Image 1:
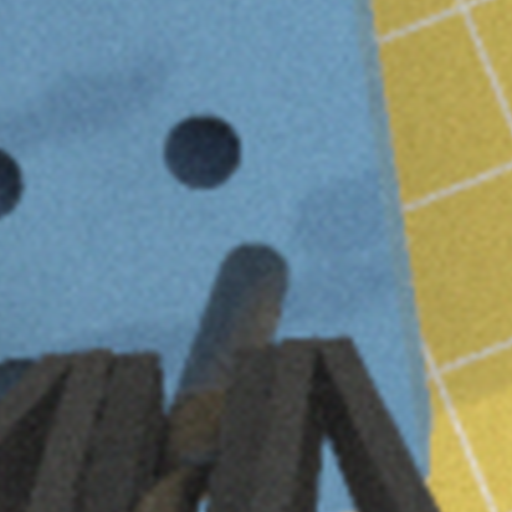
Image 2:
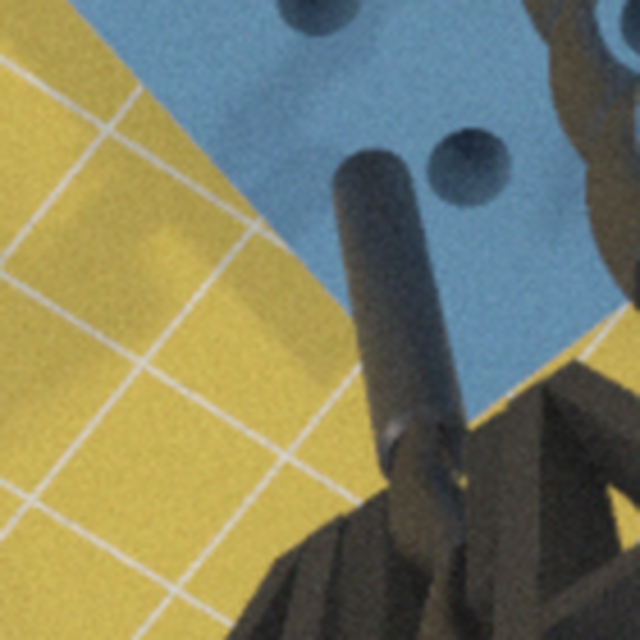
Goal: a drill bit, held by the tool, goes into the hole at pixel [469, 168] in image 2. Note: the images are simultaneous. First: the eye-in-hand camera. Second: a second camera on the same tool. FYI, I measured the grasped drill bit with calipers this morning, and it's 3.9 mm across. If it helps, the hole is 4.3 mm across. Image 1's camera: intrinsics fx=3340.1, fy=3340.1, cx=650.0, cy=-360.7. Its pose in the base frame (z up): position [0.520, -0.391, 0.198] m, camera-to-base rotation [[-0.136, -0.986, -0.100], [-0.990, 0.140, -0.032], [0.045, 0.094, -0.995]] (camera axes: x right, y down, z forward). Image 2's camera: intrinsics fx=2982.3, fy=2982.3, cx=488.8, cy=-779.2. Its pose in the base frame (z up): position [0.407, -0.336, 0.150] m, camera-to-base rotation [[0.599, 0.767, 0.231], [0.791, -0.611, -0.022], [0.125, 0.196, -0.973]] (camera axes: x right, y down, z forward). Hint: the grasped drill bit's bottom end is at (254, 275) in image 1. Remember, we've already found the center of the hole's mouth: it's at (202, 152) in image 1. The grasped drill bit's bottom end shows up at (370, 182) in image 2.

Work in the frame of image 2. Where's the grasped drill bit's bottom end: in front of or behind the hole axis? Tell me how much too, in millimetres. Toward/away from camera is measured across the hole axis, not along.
3.9 mm in front

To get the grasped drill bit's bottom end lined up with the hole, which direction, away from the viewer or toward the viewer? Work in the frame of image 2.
away

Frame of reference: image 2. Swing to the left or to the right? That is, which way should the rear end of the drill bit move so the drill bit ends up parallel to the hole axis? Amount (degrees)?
1 deg left

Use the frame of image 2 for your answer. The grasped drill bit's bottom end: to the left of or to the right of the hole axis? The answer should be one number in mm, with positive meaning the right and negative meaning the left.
-4.8

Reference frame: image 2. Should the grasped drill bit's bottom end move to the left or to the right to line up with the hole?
right
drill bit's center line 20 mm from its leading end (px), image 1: (213, 404)
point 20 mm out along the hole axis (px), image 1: (167, 252)
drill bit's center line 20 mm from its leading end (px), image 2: (418, 416)
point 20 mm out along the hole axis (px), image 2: (523, 402)
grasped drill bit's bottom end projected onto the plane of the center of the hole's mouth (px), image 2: (360, 119)
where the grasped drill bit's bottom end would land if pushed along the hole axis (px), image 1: (262, 243)
